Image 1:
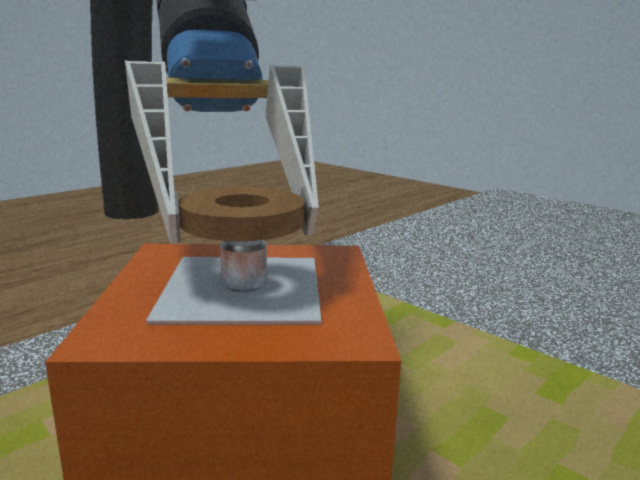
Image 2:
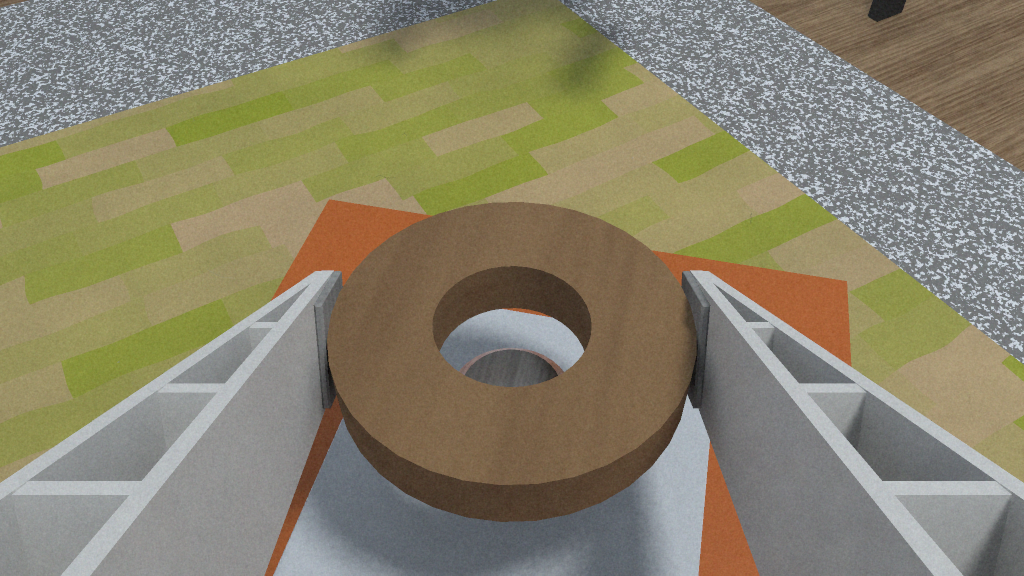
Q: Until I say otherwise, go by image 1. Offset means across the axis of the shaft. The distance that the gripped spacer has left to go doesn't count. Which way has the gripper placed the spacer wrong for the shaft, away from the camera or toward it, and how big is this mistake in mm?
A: Away from the camera, 1.2 mm.

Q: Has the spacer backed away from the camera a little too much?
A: Yes
